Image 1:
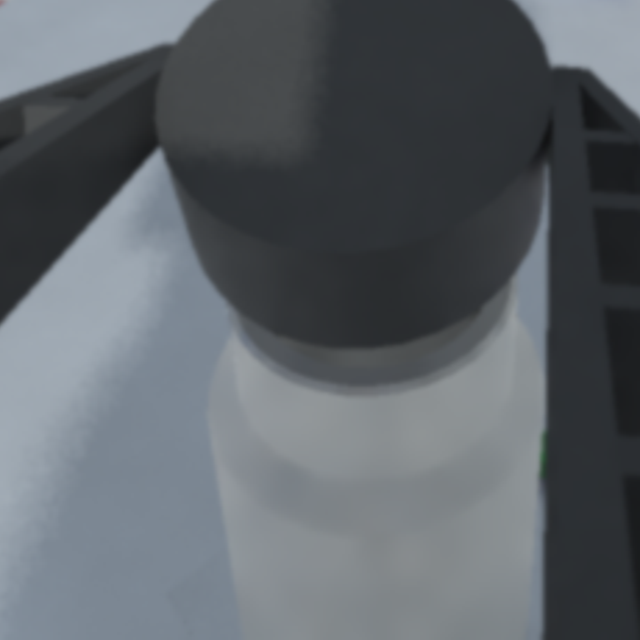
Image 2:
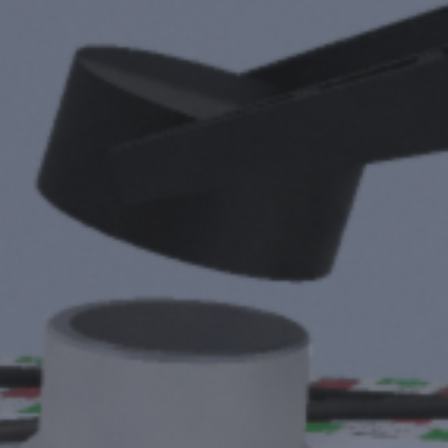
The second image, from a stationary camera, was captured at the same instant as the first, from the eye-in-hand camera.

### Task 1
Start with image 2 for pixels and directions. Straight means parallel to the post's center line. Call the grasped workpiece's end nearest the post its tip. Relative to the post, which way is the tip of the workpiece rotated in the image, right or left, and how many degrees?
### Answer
Left, 13.5 degrees

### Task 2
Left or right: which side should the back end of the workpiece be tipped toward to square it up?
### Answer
Left

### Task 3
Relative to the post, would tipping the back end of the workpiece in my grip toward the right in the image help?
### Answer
No
